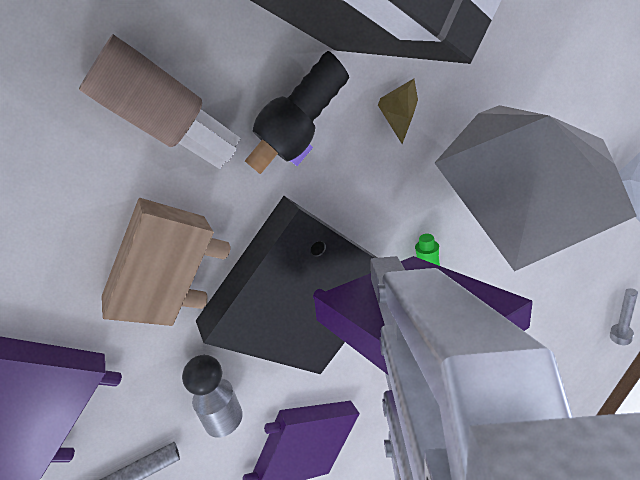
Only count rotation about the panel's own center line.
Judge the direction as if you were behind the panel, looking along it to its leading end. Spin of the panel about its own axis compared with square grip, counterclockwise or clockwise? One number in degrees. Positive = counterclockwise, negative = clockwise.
0.0
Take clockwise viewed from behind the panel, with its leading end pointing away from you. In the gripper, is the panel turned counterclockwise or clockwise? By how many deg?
0.0°
